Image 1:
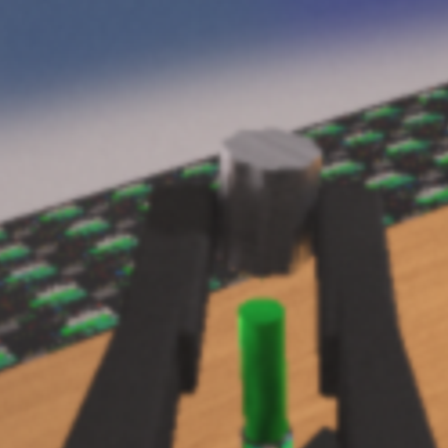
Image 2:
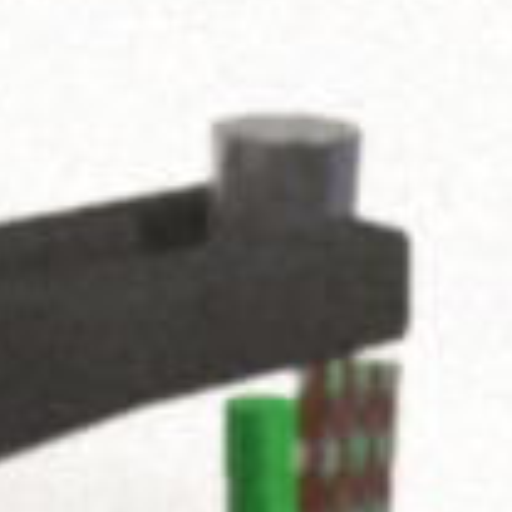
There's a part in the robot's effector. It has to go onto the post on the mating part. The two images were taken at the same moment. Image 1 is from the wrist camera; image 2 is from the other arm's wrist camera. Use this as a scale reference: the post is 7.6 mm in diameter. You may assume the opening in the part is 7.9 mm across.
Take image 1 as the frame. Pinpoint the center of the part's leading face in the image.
(262, 255)
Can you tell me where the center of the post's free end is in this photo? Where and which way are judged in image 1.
(261, 310)
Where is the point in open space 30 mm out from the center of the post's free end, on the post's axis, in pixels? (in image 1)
(253, 138)
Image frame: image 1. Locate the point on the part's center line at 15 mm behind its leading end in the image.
(269, 170)
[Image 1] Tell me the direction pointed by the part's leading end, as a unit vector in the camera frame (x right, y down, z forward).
[-0.07, 0.89, 0.44]
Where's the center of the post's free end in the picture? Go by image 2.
(256, 401)
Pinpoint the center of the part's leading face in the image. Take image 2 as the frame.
(277, 315)
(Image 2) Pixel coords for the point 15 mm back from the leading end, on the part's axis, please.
(285, 165)
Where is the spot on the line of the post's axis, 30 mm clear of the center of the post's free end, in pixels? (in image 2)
(250, 96)
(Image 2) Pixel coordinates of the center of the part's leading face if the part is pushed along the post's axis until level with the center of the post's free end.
(278, 397)
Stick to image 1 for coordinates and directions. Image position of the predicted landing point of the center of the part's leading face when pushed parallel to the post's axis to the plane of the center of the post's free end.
(264, 301)
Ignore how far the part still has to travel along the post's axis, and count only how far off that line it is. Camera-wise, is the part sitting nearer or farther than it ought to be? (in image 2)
farther
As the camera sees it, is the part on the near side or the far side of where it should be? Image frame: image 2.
the far side
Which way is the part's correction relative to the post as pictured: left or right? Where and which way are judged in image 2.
Left
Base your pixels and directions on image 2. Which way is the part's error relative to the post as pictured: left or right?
Right
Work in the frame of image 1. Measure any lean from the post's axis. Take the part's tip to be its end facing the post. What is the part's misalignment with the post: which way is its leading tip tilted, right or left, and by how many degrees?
Left, 6 degrees
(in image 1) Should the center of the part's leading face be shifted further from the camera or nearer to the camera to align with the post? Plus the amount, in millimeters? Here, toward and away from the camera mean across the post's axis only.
Nearer, 2.6 mm
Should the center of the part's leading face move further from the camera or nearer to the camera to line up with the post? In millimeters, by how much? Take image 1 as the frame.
Nearer, 2.6 mm
